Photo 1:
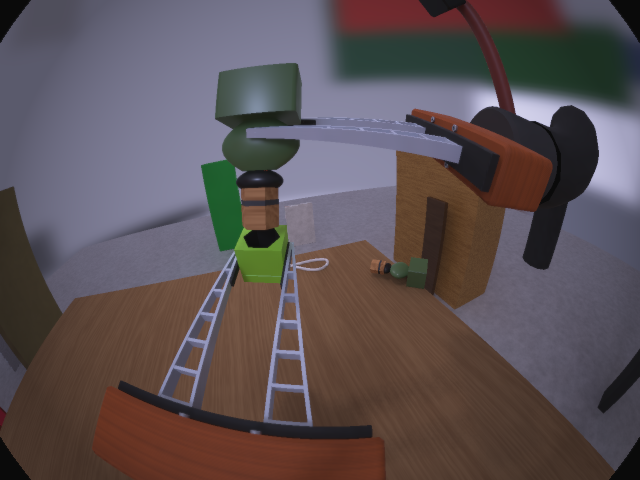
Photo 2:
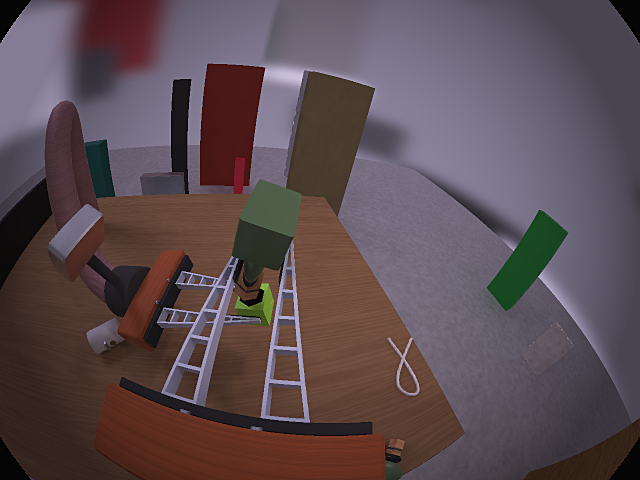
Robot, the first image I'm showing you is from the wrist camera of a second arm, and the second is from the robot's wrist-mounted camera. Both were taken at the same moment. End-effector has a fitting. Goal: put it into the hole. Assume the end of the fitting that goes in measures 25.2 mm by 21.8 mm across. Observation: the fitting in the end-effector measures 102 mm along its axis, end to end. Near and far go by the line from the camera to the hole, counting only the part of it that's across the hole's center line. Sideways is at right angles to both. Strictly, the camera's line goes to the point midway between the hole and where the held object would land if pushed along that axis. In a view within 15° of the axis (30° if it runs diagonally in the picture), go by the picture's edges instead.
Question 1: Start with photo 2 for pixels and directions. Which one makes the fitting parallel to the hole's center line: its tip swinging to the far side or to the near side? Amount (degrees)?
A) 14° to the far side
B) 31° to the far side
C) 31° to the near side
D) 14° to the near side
D
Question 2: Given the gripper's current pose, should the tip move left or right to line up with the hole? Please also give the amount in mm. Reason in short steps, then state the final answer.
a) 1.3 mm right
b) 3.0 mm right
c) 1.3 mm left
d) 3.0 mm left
Tip at (246, 290), hole at (251, 295)
Gap along the axis ≈ 10.3 mm
Pushed straight in, it lands at (249, 296)
Its miss has a component of 3.0 px left
Scale that way ≈ 1.0 px/mm
Offset = 3.0 / 1.0 = 3.0 mm
Answer: b
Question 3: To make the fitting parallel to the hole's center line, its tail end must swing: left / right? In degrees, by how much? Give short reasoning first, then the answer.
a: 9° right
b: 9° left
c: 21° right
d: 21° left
Tip at (246, 290)
50 mm back along its center line: (256, 256)
If it were straight, that would be at (230, 252)
The difference has a component of 22.3 px right
At about 1.24 px/mm, that's 22.3 / 1.24 = 18.0 mm
Its tail end leans asin(18.0 / 50) = 21° that way, so its tip points left
Answer: d
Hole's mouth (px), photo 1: (261, 236)
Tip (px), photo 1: (260, 226)
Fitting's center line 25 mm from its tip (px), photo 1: (259, 188)
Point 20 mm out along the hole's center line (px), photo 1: (257, 212)
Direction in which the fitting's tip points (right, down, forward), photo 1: [-0.01, 0.97, 0.23]
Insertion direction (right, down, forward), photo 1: [0.00, 0.78, 0.62]
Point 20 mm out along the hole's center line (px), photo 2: (246, 282)
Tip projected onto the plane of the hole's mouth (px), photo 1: (262, 239)
